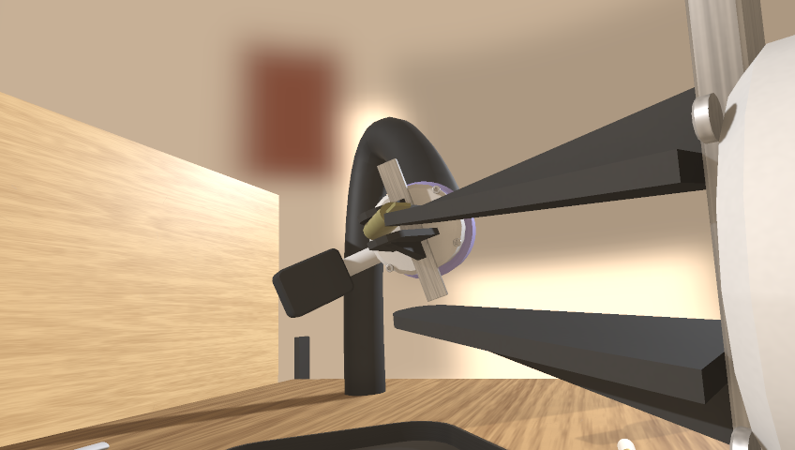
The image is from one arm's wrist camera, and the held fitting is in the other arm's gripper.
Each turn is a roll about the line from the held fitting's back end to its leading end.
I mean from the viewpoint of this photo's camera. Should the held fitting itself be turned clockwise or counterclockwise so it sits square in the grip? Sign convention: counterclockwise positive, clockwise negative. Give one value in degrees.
18.3
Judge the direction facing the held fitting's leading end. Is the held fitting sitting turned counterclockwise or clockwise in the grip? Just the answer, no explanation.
Clockwise
